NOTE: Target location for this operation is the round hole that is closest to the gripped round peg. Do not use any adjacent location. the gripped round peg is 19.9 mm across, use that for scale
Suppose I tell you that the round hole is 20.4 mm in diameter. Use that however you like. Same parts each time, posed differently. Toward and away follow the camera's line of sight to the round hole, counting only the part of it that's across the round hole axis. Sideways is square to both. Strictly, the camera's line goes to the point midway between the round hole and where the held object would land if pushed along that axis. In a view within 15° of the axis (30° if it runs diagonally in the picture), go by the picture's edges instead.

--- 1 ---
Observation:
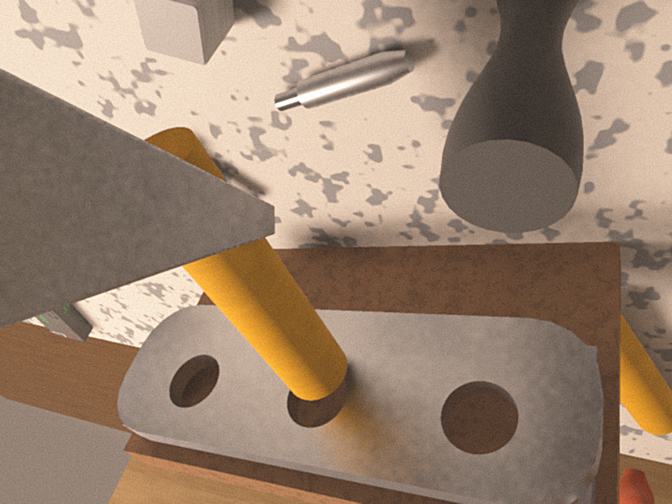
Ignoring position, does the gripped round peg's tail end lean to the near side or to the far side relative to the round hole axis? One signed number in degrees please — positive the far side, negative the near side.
+1
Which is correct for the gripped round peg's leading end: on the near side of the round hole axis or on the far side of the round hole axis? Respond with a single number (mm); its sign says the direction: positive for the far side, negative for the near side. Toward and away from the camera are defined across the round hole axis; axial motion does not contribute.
+4
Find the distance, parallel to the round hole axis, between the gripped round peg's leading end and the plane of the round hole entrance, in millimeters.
4 mm

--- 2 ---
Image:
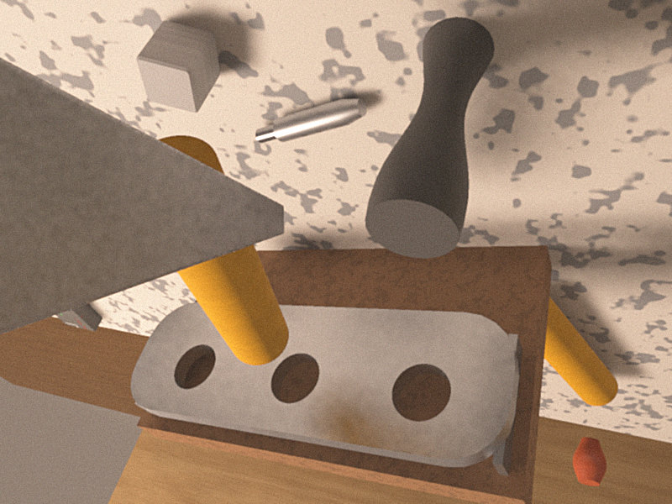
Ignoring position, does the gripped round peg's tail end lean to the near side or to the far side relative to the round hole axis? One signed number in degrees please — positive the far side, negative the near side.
-19
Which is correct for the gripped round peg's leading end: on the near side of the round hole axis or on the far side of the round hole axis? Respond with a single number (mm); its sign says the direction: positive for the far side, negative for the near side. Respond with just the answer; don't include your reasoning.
-2
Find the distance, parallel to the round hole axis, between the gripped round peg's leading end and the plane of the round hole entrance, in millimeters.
32 mm
